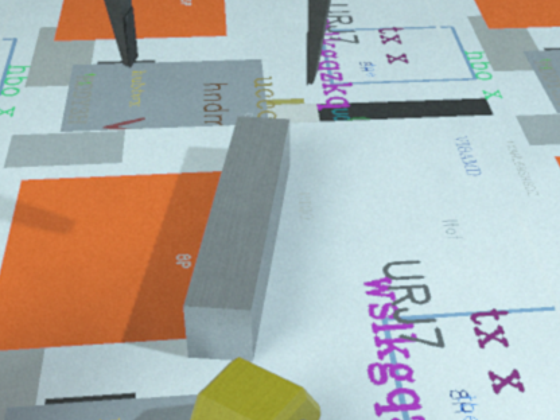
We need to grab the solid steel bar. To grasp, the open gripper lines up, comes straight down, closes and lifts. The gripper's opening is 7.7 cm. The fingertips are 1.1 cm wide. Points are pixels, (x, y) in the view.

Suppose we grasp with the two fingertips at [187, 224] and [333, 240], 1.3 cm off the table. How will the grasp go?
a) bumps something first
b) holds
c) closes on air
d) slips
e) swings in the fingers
b
